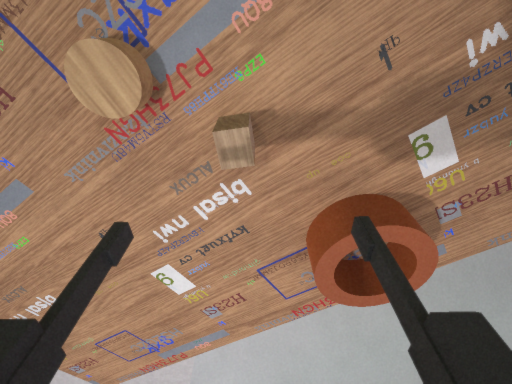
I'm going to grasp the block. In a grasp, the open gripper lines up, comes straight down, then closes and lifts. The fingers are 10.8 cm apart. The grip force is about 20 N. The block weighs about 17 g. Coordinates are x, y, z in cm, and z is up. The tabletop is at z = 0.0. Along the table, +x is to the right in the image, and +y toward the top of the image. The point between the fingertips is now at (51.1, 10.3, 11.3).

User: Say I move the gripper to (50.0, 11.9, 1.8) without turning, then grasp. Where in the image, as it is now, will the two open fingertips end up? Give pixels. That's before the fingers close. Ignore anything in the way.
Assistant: (163, 132) and (302, 128)

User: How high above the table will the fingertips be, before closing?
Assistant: 1.8 cm

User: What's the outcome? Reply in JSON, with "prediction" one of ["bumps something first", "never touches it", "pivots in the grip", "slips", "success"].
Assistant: {"prediction": "success"}
